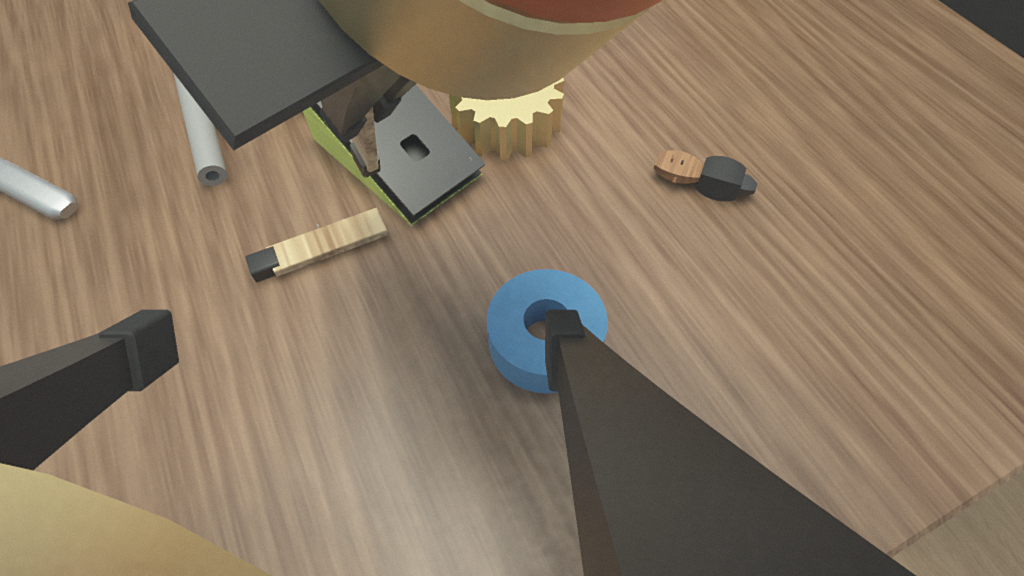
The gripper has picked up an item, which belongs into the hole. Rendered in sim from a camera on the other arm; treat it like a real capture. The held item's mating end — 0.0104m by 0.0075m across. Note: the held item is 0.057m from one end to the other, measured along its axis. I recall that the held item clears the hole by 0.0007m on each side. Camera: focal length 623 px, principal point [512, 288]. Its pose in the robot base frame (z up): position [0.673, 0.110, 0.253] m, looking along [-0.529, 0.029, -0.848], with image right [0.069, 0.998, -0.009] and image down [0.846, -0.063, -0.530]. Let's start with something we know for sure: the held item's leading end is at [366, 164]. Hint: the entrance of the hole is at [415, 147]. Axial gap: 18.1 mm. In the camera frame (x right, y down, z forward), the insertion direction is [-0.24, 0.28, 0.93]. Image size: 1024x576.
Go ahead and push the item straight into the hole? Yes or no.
No. Swing the item's rear end 4 deg right and 5 deg away from the camera, pivoting on its tip. Roll it 11 deg counterclockwise, as seen from its rear end. Move the item 18 mm right and 21 mm away from the camera. Then push it straight in.
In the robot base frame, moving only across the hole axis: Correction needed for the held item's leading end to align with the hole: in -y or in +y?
+y
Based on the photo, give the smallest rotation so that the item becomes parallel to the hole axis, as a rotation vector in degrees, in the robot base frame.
[-4, -4, 2]
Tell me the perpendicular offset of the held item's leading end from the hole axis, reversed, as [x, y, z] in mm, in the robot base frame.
[-18.7, 20.3, 0.4]
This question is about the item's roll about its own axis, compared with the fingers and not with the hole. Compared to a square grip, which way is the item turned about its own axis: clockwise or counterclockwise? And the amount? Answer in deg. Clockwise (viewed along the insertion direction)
Clockwise, 12 deg
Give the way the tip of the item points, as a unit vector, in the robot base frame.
[-0.35, -0.15, -0.93]
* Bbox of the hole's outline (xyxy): [398, 132, 431, 163]
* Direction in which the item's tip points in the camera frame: [-0.17, 0.21, 0.96]
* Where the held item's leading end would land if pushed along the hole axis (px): [365, 184]
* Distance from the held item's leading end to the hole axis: 28 mm
